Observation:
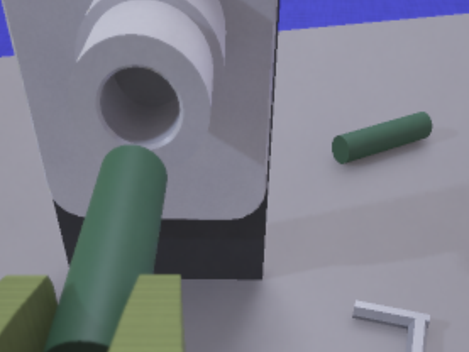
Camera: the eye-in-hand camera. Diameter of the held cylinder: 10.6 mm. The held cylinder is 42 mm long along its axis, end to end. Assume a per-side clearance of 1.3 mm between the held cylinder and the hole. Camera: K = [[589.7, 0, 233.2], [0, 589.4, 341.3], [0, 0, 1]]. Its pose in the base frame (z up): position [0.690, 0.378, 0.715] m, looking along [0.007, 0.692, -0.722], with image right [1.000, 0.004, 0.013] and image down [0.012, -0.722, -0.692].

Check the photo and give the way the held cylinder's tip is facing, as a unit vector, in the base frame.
[0.00, 1.00, 0.00]

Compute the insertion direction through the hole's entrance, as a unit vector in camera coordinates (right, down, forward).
[0.00, -0.72, 0.69]

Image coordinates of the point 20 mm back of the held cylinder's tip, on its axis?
(116, 252)

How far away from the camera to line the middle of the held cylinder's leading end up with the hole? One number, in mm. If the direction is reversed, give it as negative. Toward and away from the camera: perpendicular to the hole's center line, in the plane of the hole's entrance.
-5.5

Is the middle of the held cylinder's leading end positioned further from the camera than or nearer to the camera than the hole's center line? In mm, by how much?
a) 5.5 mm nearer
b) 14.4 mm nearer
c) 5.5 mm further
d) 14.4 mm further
c

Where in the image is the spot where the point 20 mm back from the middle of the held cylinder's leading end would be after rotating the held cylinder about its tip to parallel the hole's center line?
(116, 252)

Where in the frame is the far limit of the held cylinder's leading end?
(127, 202)

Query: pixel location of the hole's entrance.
(139, 109)

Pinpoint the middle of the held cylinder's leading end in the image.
(134, 175)

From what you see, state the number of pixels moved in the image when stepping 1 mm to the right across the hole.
6.2

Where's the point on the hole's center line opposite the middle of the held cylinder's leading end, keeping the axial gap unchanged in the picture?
(131, 142)

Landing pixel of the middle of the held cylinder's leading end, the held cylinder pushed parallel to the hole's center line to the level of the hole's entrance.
(141, 141)

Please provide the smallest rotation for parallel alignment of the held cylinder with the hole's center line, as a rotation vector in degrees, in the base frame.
[0, 0, 0]

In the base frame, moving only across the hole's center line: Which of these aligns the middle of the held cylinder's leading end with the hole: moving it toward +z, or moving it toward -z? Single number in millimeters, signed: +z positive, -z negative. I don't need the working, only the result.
+5.7

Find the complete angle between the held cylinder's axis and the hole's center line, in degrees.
0
